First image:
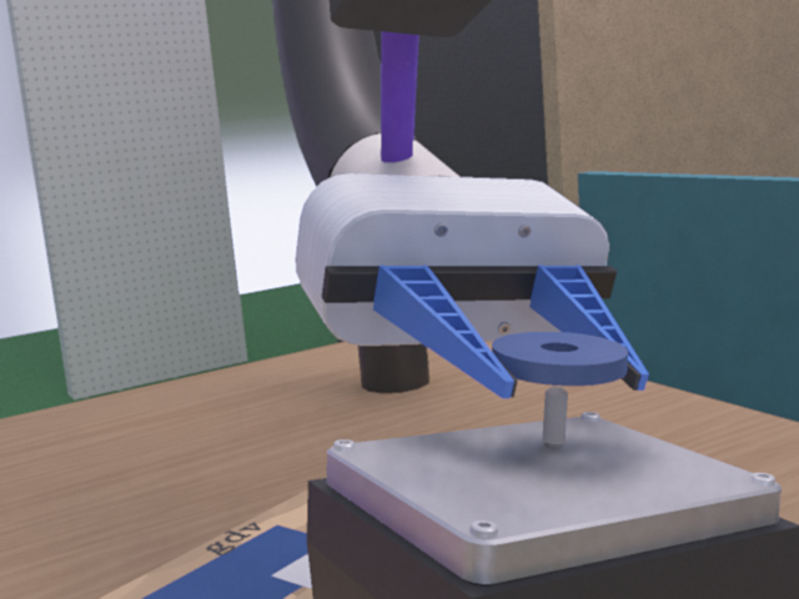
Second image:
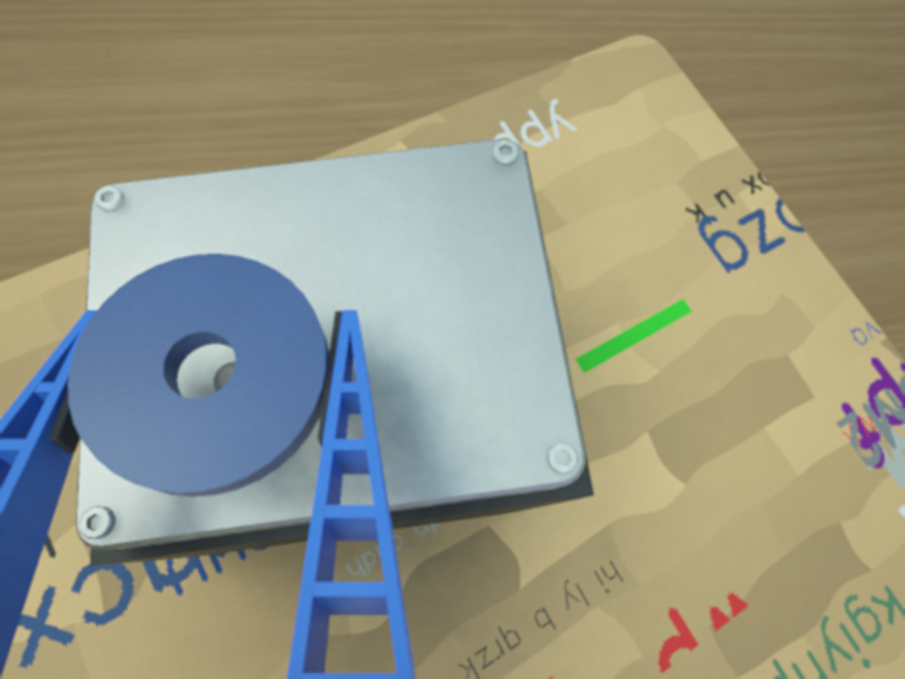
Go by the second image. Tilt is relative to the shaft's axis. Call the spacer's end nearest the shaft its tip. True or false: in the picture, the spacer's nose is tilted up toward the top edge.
False
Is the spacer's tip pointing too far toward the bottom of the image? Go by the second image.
Yes
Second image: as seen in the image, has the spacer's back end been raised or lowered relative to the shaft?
it's been raised.
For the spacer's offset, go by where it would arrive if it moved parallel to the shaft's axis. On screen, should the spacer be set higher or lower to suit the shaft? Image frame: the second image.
higher
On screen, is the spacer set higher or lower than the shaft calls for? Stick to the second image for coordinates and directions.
lower
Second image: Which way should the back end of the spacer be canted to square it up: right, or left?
It should be canted left.
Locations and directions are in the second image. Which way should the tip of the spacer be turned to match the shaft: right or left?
Right
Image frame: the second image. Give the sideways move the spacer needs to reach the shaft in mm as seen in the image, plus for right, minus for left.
+0.8 mm
